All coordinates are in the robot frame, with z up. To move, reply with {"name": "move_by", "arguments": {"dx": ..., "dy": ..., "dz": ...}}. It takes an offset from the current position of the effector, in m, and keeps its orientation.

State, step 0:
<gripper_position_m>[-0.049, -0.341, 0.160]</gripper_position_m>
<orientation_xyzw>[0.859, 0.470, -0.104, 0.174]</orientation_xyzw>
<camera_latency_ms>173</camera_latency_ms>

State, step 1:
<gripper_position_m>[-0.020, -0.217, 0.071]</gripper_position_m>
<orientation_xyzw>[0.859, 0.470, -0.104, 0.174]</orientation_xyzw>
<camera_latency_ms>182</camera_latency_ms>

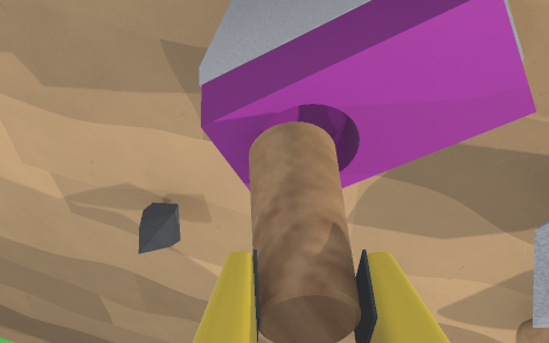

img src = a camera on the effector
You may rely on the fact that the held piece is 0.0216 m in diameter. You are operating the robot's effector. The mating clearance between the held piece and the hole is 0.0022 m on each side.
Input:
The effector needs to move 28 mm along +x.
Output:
{"name": "move_by", "arguments": {"dx": 0.028, "dy": 0.000, "dz": 0.000}}

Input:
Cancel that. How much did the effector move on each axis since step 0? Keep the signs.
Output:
[0.029, 0.124, -0.089]
